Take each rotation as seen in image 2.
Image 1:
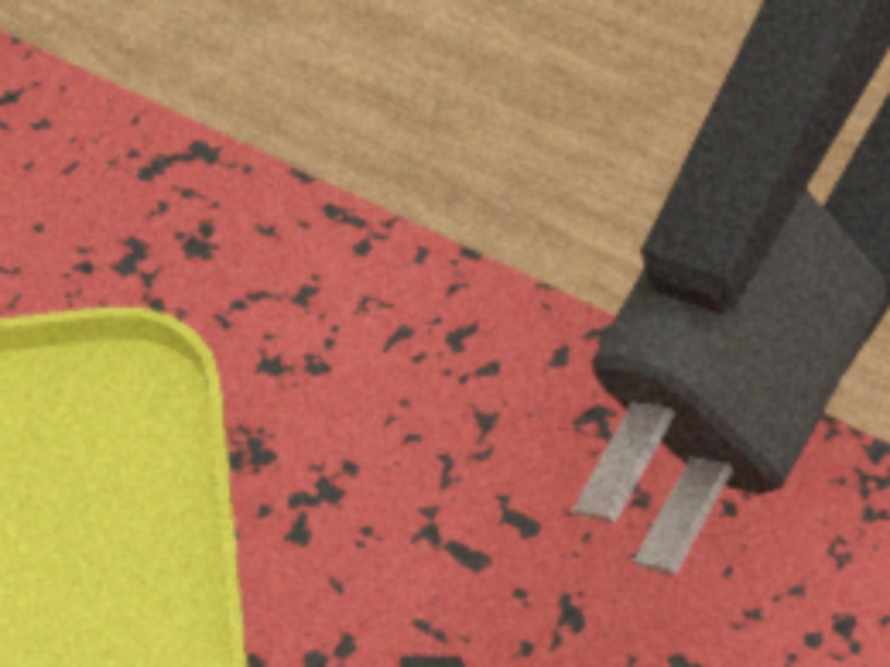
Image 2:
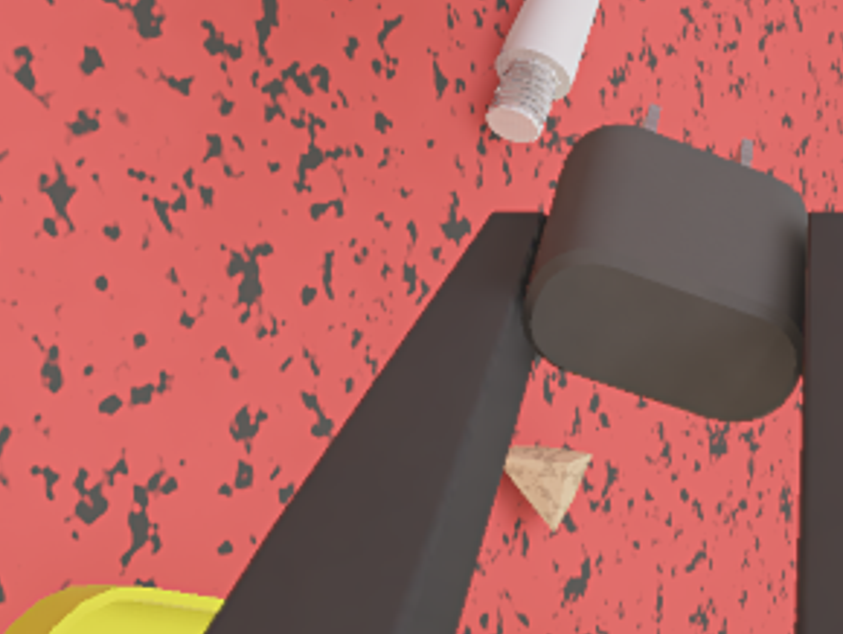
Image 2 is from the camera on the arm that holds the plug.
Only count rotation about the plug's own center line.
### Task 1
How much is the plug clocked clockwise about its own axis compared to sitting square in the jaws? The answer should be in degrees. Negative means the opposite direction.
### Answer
23
